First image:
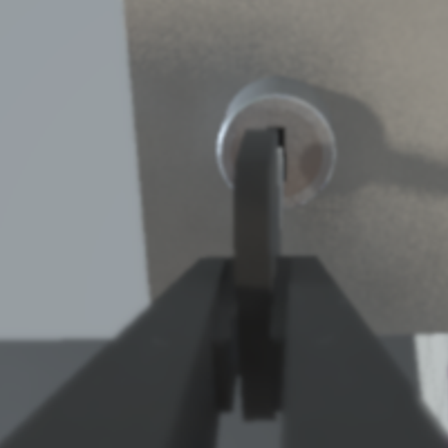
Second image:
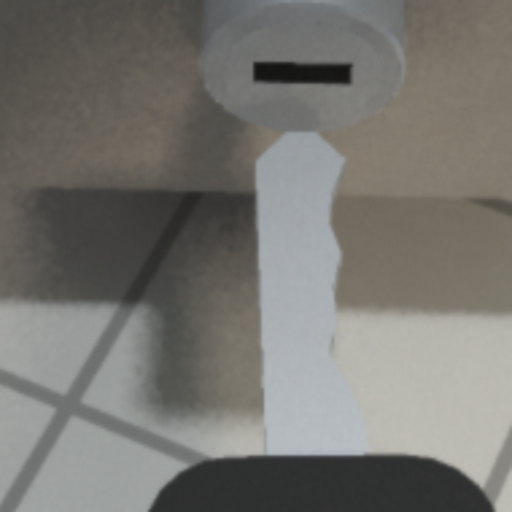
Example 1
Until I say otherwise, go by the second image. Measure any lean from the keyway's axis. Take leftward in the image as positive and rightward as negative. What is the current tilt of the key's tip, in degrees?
3°
